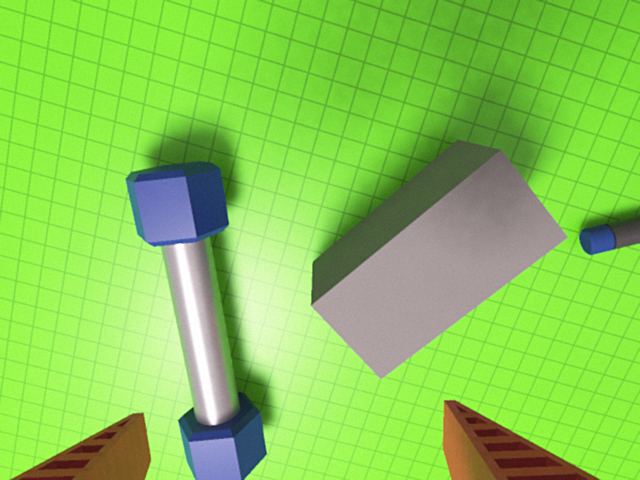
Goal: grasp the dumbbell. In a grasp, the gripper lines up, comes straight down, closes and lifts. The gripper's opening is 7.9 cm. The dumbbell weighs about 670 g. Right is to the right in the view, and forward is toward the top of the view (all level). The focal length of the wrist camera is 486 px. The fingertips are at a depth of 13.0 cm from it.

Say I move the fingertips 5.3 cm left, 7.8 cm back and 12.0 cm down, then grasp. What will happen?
It swings in the fingers, since they grip too far from its center of mass.

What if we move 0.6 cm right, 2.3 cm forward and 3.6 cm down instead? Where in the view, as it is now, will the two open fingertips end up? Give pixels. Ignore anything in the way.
(197, 303) and (439, 292)

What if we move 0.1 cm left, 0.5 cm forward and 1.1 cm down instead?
(156, 397) and (432, 385)
